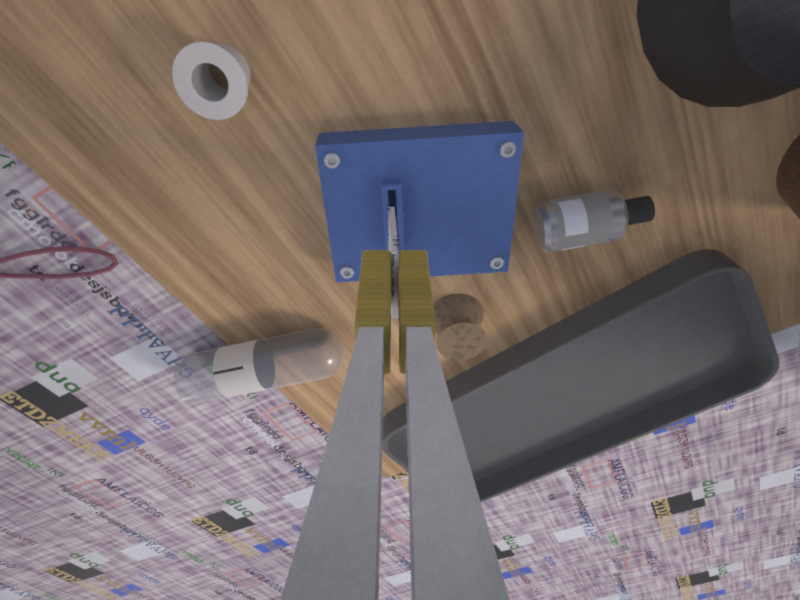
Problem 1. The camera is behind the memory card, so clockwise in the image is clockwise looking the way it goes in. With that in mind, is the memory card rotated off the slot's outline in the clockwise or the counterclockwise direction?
It's rotated off in the clockwise direction.
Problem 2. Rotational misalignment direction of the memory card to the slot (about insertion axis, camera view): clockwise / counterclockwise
clockwise
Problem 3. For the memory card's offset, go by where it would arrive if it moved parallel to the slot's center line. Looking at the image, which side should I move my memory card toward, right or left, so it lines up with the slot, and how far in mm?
Right, 1 mm
